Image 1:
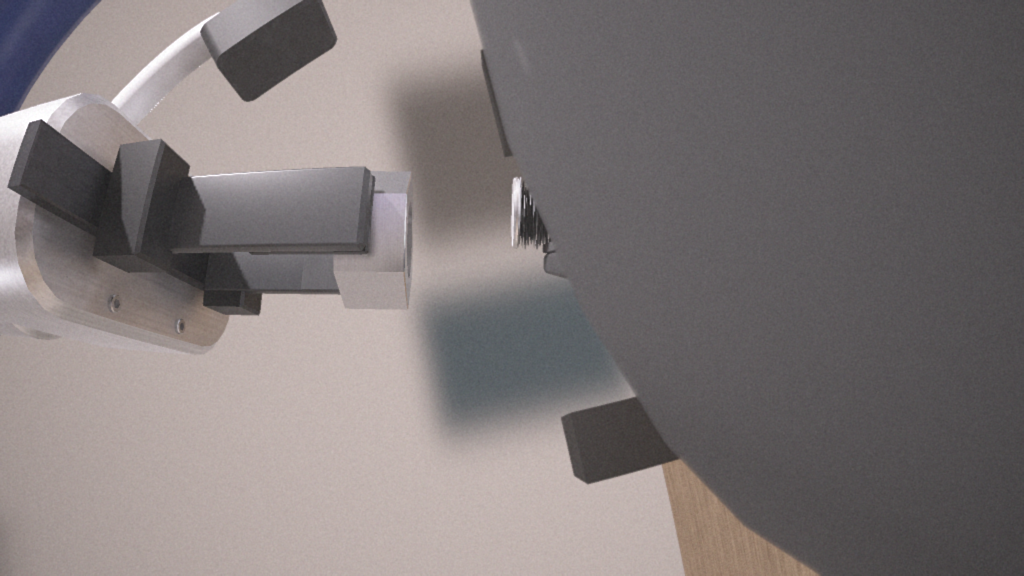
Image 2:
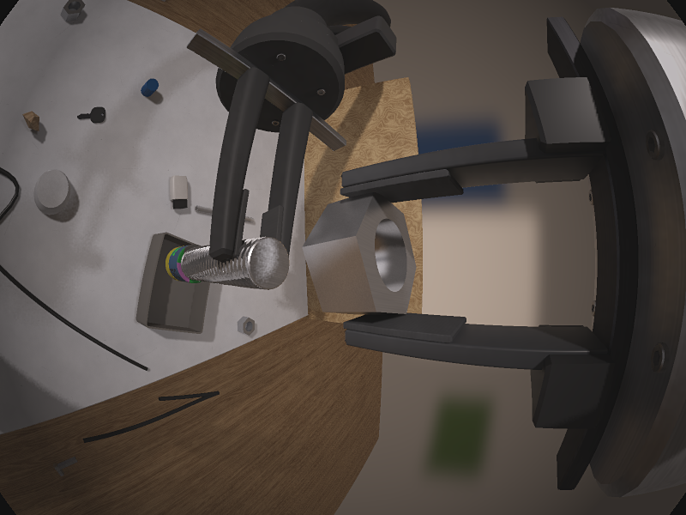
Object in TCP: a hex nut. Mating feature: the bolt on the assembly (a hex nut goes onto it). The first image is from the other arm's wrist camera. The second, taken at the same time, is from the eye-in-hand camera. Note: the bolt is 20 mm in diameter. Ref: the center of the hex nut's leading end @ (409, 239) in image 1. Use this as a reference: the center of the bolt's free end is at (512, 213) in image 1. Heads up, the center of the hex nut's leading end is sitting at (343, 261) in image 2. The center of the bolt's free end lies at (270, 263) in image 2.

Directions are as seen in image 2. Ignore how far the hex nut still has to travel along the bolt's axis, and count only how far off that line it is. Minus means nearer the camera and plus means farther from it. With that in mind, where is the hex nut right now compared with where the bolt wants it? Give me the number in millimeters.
+7.7 mm

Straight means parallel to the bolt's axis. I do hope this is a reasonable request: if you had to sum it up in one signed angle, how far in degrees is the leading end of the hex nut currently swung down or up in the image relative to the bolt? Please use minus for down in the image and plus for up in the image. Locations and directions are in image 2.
-6°

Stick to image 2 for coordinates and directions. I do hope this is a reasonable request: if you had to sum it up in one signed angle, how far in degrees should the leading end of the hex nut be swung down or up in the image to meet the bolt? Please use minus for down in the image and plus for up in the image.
+6°
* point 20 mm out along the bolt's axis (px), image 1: (438, 212)
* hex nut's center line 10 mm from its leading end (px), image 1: (372, 239)
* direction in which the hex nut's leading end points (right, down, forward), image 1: [0.99, 0.02, 0.14]
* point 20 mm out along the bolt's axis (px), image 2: (309, 262)
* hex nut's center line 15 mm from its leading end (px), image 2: (386, 255)
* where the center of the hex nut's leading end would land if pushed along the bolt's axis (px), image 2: (286, 262)
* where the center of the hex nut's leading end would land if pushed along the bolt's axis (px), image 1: (512, 240)

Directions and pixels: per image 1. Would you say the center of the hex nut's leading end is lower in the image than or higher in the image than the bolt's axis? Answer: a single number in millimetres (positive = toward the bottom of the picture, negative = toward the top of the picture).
7.2

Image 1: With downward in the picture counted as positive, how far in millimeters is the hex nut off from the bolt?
+7.2 mm
